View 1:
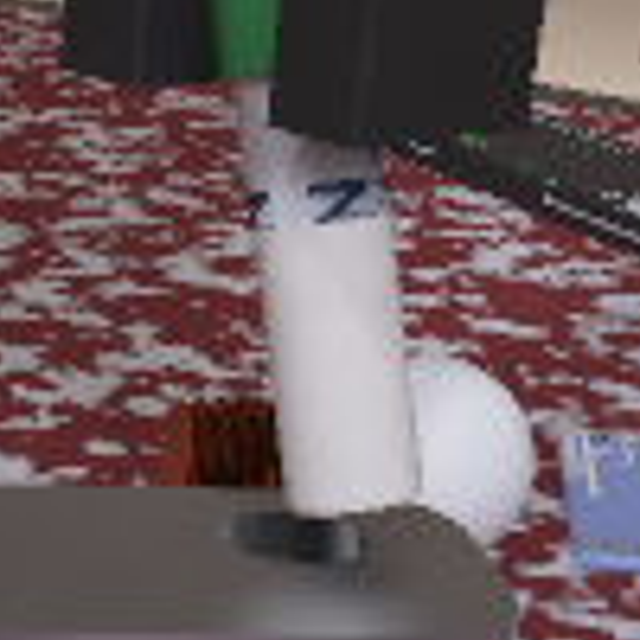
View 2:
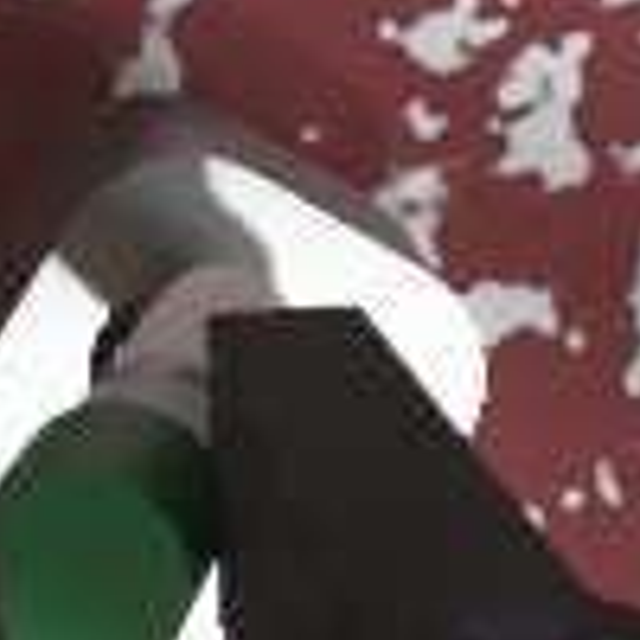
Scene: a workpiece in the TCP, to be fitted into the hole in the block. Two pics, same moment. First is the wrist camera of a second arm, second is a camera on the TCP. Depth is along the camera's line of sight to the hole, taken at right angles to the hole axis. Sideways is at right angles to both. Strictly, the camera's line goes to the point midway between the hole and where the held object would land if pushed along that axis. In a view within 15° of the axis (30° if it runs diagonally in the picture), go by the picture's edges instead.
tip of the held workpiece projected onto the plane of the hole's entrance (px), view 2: (221, 323)
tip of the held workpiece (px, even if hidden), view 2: (227, 336)
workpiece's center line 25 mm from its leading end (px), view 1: (315, 181)
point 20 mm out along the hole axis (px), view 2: (208, 464)
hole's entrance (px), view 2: (171, 367)
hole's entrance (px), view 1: (293, 536)
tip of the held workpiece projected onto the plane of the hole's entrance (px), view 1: (352, 543)
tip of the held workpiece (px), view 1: (356, 505)
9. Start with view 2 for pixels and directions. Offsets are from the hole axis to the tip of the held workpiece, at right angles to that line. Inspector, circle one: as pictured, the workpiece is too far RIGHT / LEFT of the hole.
Right
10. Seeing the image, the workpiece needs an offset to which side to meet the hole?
The left
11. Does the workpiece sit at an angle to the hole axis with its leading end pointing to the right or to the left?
right
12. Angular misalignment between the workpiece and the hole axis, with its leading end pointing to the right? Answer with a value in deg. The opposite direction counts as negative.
+17
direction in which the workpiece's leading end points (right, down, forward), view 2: [0.21, -0.26, 0.94]
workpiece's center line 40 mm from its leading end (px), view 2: (92, 549)
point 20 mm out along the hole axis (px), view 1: (317, 286)
